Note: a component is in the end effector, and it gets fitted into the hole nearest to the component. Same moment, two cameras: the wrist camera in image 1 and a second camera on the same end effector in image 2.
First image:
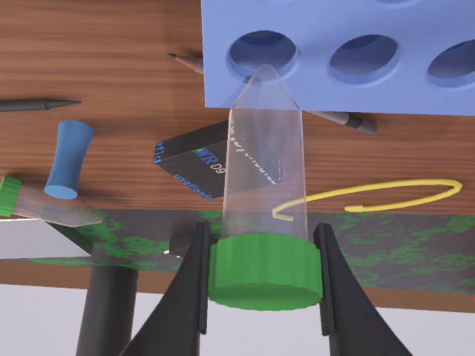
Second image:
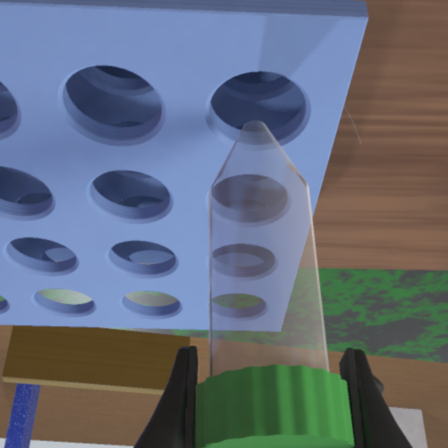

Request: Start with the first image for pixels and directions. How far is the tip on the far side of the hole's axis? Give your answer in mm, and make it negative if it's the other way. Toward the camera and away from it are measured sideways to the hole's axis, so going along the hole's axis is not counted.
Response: -0.1

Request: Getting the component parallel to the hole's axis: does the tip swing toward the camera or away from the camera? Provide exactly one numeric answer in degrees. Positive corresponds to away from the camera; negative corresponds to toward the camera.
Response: -1.3

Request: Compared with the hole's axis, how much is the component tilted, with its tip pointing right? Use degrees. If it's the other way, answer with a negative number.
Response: 1.9

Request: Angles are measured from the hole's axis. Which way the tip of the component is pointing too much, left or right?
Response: It points too much to the right.

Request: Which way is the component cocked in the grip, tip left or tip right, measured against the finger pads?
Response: Right

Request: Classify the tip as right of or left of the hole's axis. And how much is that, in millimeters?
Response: Right, 0.9 mm

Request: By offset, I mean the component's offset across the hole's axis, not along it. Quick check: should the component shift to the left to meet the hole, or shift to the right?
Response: It should shift to the left.
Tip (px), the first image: [265, 69]
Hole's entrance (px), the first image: [262, 60]
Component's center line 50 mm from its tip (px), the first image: [264, 189]
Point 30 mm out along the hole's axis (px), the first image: [265, 125]
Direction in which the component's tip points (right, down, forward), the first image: [0.04, -0.86, 0.50]
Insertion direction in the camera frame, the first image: [0.01, -0.87, 0.48]
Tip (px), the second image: [254, 128]
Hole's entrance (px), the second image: [257, 114]
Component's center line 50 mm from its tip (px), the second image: [264, 299]
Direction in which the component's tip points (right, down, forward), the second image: [-0.03, -0.88, 0.47]
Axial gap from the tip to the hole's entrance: 5.1 mm
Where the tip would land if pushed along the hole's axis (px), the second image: [254, 114]
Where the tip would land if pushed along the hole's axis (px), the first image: [265, 59]

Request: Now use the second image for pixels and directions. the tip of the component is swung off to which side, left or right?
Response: left

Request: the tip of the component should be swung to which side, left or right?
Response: right
